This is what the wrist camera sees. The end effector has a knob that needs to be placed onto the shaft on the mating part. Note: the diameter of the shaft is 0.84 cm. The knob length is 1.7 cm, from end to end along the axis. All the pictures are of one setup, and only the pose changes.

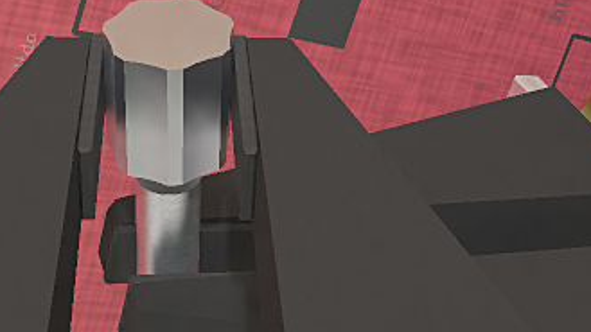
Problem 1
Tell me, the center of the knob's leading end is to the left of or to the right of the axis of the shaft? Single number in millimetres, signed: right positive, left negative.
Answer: 0
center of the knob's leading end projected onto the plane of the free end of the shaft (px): (169, 172)

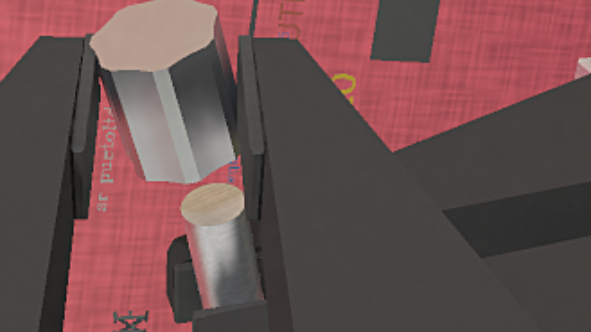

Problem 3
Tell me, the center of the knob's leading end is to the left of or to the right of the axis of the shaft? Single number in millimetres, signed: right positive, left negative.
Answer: -2
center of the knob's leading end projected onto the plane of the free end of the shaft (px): (199, 202)

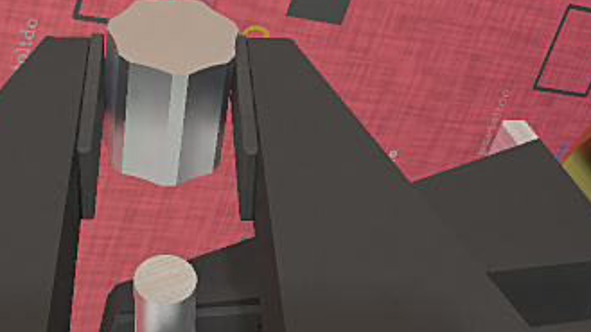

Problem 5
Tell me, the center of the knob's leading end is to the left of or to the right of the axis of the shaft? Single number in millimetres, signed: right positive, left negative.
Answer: 0
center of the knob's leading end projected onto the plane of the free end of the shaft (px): (162, 254)
